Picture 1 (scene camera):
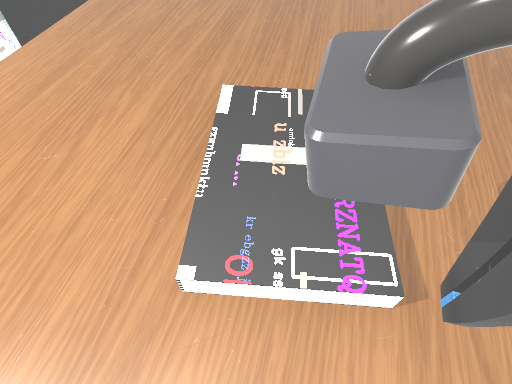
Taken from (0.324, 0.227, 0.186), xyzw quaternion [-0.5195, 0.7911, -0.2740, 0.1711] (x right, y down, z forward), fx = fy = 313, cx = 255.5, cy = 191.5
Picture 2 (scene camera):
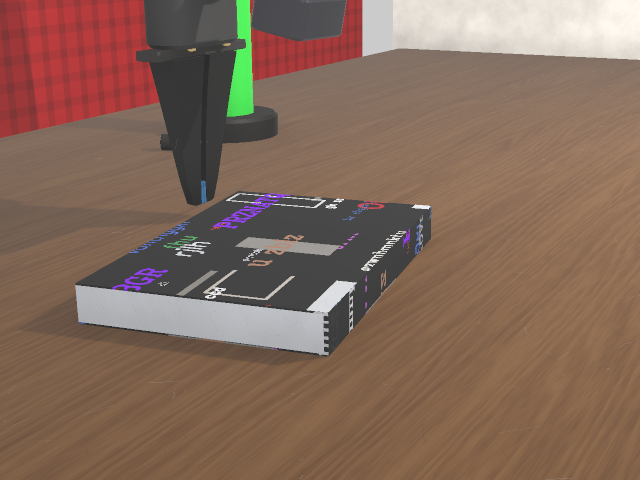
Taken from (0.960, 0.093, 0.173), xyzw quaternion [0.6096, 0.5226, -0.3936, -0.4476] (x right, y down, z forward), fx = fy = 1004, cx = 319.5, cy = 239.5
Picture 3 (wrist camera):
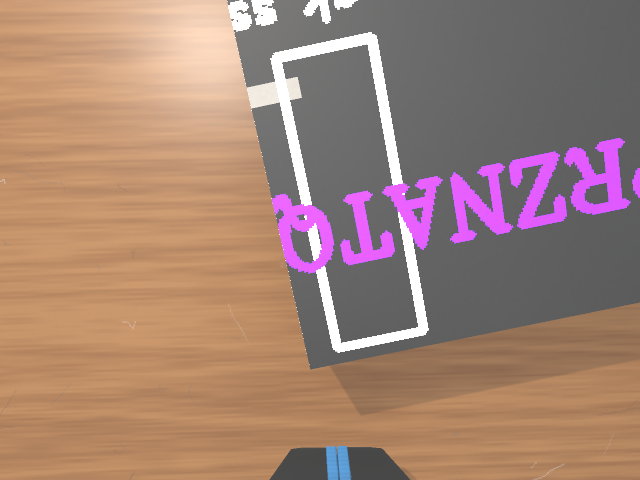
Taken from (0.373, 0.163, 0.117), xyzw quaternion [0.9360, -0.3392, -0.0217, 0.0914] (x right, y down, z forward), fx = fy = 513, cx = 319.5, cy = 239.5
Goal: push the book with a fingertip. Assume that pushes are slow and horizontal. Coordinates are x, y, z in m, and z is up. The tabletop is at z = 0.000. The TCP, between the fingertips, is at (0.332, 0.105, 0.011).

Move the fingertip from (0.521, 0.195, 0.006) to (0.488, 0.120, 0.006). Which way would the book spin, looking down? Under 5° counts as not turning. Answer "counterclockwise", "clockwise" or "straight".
clockwise
